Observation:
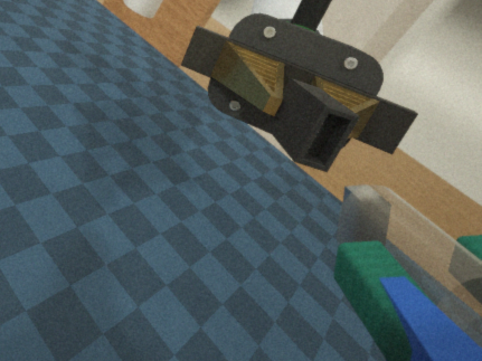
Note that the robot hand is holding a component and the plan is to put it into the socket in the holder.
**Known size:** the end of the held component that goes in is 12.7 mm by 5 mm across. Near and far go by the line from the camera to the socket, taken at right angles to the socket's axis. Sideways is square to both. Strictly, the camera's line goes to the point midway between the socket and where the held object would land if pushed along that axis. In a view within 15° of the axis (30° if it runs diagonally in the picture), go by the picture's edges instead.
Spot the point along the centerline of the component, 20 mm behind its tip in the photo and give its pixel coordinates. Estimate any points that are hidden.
(415, 270)
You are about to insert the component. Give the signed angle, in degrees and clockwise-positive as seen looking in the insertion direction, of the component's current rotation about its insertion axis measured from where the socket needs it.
-22.9°
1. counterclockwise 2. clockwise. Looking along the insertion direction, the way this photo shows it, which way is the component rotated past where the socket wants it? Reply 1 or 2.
1
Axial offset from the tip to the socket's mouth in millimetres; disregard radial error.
20.4 mm
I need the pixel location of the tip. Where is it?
(352, 208)
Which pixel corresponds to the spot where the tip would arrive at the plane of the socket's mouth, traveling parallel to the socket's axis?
(312, 163)
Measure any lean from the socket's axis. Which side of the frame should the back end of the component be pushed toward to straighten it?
Left
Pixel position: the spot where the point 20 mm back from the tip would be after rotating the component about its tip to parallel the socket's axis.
(410, 274)
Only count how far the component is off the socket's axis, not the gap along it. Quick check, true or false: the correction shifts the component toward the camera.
True
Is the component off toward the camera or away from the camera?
away from the camera
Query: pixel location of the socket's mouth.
(327, 140)
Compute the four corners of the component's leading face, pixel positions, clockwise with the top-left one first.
(344, 186), (365, 184), (359, 229), (339, 231)
